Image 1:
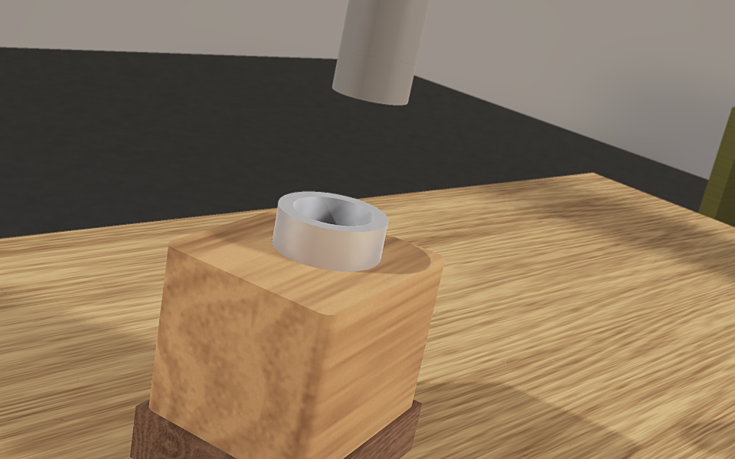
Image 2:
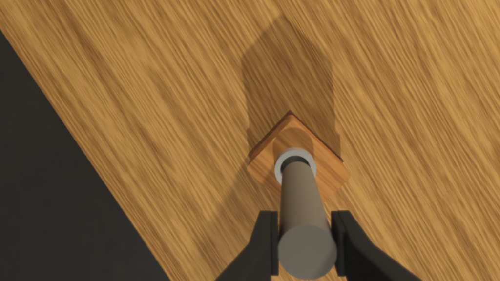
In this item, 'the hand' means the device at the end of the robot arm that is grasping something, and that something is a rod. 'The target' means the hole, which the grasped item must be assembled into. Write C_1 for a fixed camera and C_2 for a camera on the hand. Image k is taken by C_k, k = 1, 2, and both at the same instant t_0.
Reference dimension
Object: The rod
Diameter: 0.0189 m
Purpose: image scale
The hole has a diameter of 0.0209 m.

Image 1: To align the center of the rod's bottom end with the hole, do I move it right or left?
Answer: Left

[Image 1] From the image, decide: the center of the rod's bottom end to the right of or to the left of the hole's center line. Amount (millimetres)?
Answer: 3.6 mm right
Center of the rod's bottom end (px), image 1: [370, 94]
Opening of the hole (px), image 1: [333, 210]
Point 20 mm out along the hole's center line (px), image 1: [347, 135]
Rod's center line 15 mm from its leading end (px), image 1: [382, 33]
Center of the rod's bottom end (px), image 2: [297, 177]
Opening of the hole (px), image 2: [295, 170]
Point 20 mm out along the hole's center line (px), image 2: [296, 178]
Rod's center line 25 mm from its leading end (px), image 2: [299, 188]
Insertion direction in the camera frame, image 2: [0.08, -0.16, 0.98]
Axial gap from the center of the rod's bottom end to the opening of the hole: 30.7 mm
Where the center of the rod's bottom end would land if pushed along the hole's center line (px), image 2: [295, 165]
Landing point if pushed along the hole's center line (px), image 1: [348, 212]

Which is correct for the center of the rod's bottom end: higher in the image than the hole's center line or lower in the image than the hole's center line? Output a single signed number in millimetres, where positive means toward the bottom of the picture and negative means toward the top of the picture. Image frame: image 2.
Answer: -3.8

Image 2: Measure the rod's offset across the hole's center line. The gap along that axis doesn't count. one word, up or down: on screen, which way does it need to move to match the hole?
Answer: down
